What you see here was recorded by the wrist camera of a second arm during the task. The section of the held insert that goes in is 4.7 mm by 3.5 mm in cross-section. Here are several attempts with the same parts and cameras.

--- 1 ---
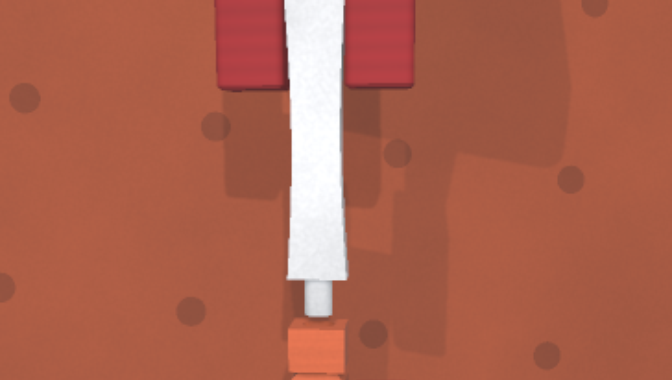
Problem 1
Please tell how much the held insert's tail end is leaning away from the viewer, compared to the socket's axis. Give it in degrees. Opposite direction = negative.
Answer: 0.0
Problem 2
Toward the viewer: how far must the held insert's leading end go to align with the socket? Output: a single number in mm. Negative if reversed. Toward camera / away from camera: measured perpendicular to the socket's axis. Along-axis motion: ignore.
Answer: 0
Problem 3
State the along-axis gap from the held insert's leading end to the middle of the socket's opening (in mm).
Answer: 2 mm

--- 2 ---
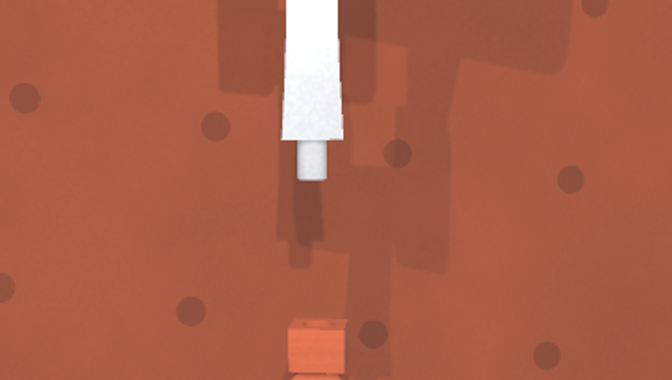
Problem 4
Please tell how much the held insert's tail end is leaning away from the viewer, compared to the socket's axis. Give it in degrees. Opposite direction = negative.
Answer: -0.2
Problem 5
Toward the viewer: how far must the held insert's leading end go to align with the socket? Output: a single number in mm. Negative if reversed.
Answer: -2
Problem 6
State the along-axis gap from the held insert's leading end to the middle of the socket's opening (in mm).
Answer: 25 mm

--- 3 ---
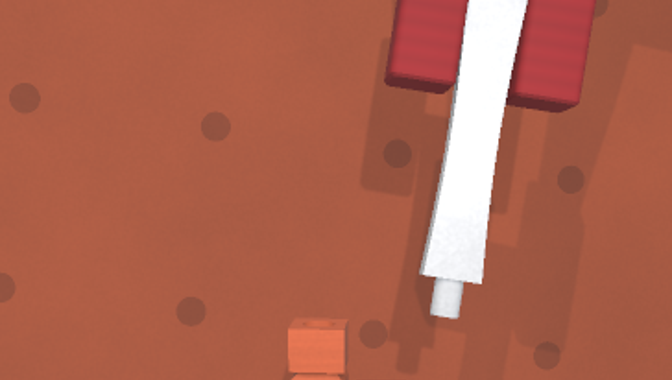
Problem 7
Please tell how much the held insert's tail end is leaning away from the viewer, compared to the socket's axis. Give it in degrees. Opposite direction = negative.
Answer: 8.0
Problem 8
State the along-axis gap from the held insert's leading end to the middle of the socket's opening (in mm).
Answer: 1 mm

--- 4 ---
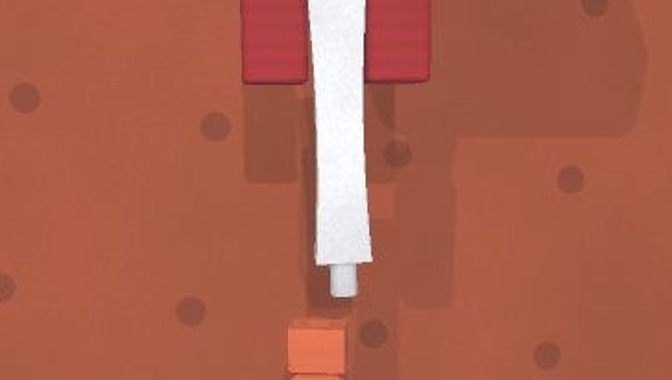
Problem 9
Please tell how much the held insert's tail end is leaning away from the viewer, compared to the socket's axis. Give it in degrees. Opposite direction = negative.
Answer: -4.5
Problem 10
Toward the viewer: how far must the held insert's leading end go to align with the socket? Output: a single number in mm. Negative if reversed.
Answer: 10
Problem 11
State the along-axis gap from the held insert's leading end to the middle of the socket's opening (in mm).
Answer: 3 mm

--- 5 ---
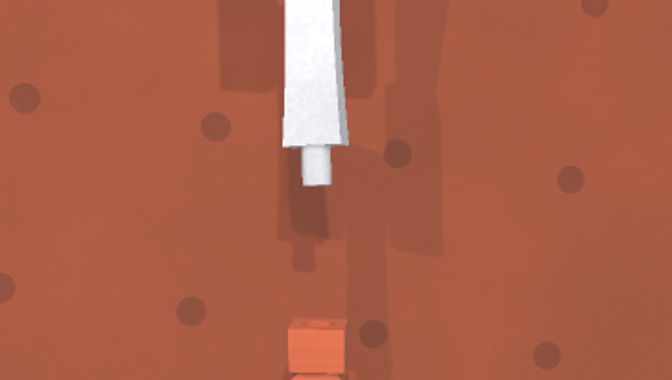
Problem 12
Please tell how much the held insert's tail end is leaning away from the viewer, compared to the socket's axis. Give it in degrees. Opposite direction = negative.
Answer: 5.4
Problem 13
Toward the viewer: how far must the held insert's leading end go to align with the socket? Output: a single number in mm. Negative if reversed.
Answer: -1
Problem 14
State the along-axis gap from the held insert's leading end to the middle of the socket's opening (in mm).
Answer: 24 mm

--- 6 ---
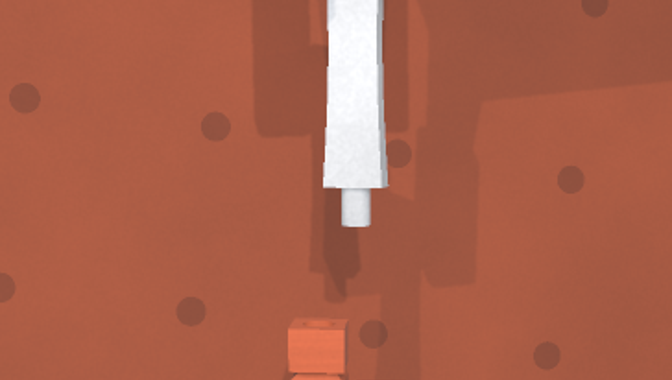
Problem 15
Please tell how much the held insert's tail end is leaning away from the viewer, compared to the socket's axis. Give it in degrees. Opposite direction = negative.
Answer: 0.0
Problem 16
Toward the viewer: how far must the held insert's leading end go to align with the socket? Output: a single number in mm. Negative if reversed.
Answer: -1
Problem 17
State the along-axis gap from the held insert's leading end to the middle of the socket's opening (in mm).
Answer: 17 mm

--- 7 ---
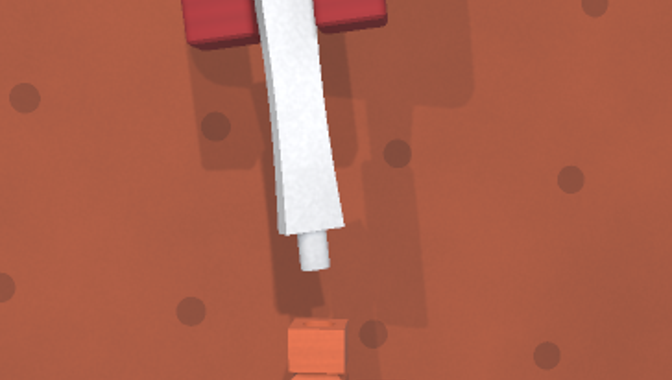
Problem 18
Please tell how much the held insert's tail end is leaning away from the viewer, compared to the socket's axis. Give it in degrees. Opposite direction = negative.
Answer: 1.5
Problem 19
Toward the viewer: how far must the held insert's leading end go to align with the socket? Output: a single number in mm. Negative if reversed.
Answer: -4
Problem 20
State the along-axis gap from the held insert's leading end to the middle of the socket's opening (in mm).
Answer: 10 mm
